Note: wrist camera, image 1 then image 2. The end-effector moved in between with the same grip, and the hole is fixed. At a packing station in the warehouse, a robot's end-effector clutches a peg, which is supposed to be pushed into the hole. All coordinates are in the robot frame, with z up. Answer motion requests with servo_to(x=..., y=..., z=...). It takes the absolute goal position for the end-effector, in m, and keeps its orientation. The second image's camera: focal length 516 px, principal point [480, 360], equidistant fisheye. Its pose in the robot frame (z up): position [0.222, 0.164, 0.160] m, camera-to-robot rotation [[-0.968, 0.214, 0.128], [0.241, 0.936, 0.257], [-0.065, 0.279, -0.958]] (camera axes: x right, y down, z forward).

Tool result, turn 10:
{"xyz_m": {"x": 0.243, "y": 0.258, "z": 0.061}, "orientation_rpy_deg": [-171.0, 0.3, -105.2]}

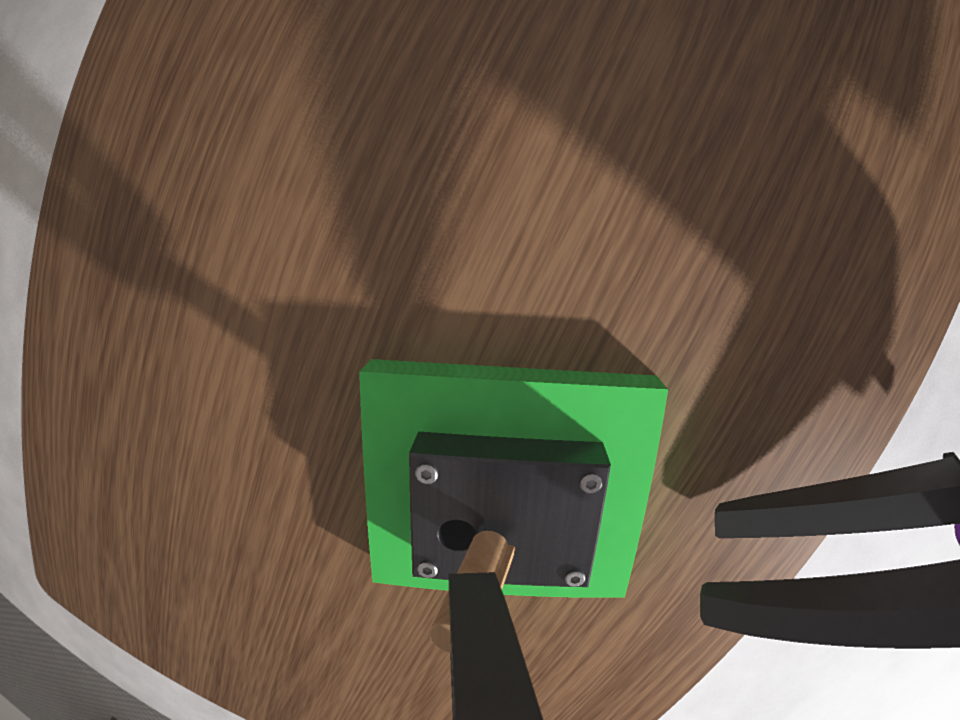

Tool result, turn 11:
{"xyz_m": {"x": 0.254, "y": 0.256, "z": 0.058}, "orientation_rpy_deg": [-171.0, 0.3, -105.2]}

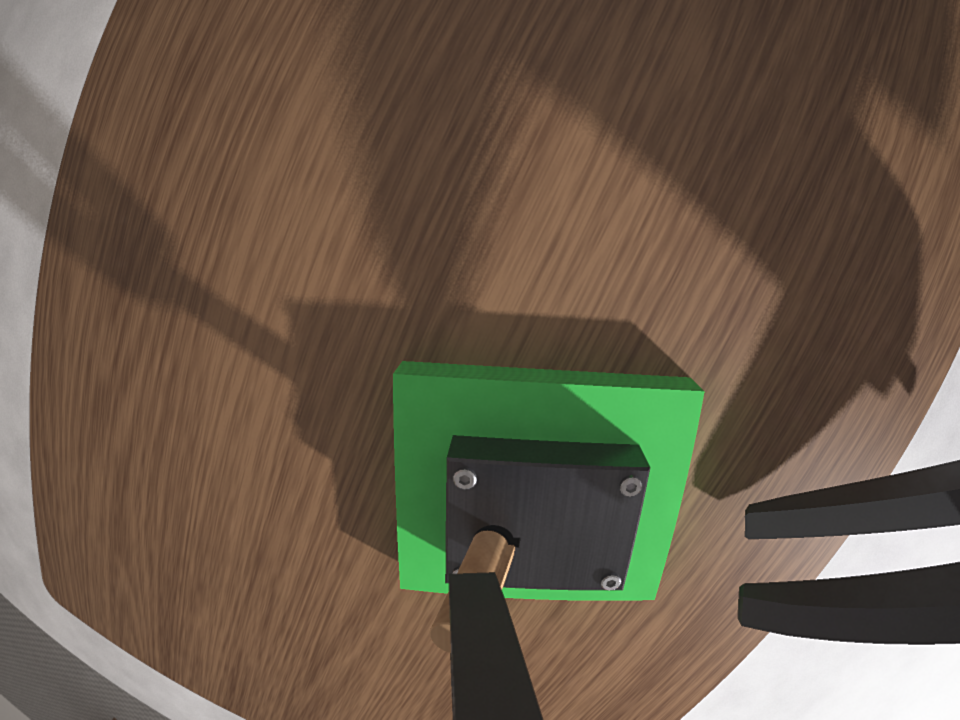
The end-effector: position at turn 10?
{"x": 0.243, "y": 0.258, "z": 0.061}
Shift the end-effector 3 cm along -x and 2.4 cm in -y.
servo_to(x=0.224, y=0.232, z=0.058)
